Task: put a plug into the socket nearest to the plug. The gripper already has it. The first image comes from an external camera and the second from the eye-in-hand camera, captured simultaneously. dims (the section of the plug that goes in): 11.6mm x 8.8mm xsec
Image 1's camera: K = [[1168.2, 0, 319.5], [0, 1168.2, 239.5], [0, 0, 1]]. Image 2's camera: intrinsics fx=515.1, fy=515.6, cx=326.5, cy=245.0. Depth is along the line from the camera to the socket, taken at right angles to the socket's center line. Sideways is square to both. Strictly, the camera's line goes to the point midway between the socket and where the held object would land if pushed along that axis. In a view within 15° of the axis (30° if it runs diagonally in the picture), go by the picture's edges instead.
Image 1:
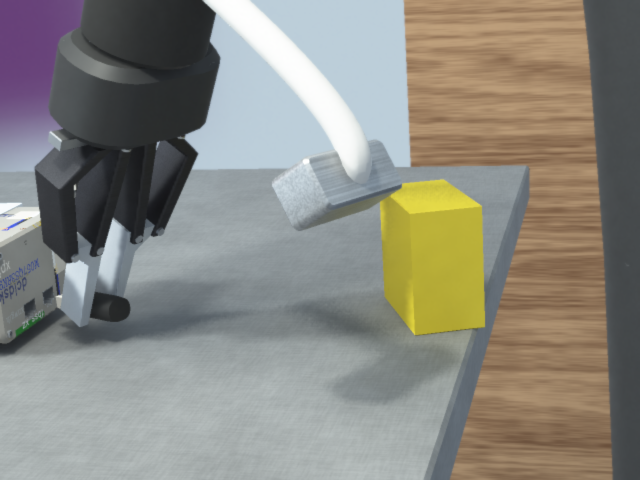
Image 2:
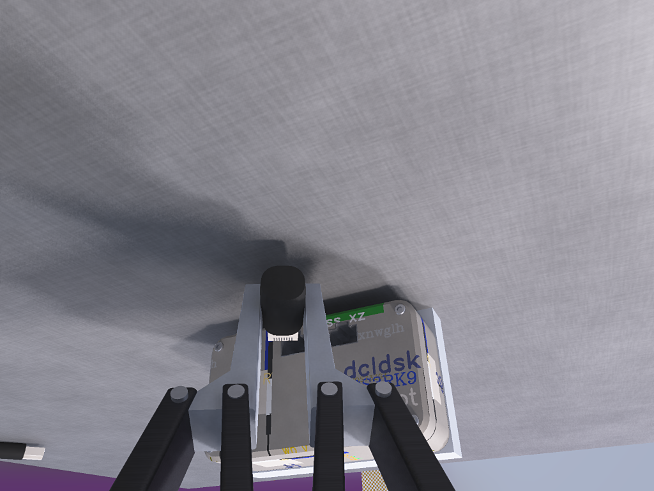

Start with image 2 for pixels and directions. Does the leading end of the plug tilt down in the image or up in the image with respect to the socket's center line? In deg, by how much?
down, 15.3 deg
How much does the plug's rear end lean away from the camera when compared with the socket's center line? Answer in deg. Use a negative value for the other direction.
-24.4
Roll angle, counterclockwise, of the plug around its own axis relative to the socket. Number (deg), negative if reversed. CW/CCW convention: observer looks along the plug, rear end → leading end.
0.0
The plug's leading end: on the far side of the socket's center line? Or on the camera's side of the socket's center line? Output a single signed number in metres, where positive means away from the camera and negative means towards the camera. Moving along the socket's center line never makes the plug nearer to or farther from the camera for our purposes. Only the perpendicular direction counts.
0.001
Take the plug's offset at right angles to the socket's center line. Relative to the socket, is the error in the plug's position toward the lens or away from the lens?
Away from the lens
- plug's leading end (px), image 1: [64, 299]
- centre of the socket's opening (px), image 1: [48, 295]
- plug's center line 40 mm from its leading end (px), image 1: [109, 307]
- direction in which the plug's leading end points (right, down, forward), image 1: [-0.74, -0.08, 0.67]
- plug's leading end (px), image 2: [283, 332]
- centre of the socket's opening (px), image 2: [294, 345]
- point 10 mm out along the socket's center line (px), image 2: [282, 337]
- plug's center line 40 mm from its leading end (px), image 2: [283, 293]
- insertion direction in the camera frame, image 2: [0.41, 0.46, 0.79]
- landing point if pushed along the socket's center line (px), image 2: [294, 340]
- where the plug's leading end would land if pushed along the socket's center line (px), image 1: [48, 298]
